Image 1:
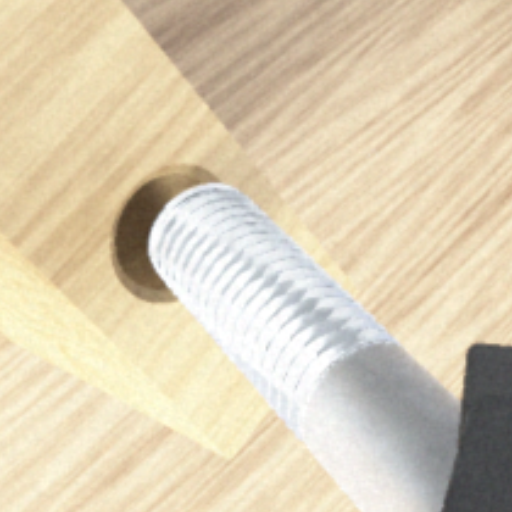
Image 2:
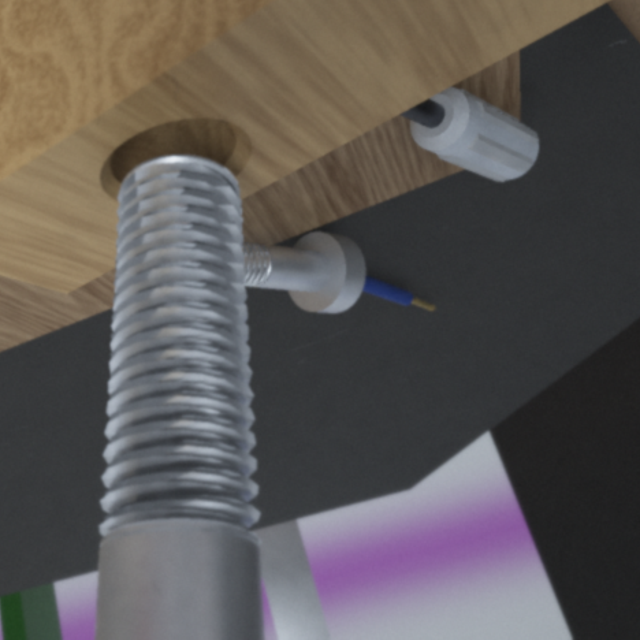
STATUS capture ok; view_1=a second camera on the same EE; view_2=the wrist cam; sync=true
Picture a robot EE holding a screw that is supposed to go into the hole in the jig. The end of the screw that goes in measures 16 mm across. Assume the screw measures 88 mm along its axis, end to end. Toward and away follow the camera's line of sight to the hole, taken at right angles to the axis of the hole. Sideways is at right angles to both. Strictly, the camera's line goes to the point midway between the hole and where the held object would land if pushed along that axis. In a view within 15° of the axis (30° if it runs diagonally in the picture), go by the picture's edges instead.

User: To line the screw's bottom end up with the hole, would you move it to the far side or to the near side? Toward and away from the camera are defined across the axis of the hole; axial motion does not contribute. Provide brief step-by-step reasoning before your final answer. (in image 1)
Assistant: Image 1: tip at (200, 231), hole at (174, 233)
Image 2: tip at (180, 192), hole at (176, 166)
Let g be the gap along the axis, d the offset away from image 1's camera, and s the offset downward in image 1
s ≈ -1.4 mm
In image 1 it looks 3.2 mm out along the axis: 0.57 g + 0.82 d + 0.01 s = 3.2
In image 2 it looks 3.3 mm out along the axis: 0.85 g + 0.4 d - 0.33 s = 3.3
Solving: g = 2.2 mm, d = 2.4 mm
So: near side
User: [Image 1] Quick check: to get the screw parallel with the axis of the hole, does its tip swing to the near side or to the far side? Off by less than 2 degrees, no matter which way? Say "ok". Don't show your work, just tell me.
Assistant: ok
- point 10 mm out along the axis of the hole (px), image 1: (214, 248)
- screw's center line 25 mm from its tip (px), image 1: (283, 319)
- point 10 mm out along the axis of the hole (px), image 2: (195, 235)
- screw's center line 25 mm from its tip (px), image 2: (180, 367)
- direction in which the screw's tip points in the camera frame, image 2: [0.00, -0.84, 0.55]
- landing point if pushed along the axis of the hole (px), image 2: (176, 178)
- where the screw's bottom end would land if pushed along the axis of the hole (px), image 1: (192, 228)
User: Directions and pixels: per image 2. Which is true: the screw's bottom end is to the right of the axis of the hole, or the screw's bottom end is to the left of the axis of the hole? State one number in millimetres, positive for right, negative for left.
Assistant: -0.4
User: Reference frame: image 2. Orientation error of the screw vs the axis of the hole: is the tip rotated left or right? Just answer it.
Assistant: right
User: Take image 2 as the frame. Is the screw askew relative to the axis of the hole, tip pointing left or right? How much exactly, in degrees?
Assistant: 12 degrees right
